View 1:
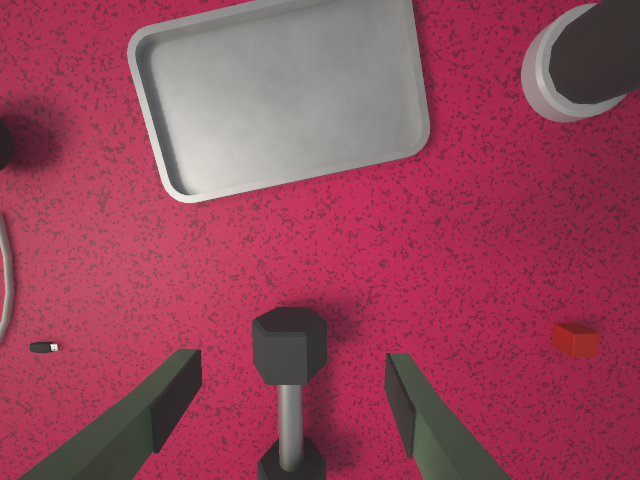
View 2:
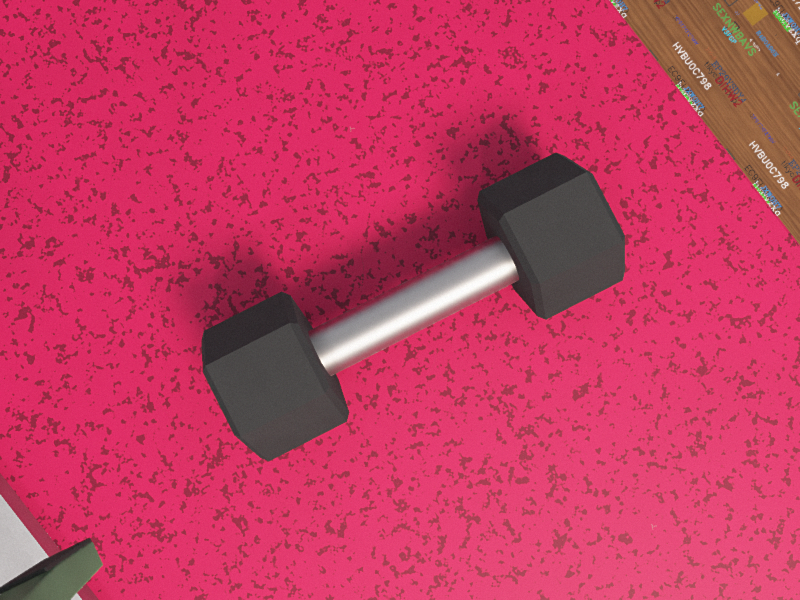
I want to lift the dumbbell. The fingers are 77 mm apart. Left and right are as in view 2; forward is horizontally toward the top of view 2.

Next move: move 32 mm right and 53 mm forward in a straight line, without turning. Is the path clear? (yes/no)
yes
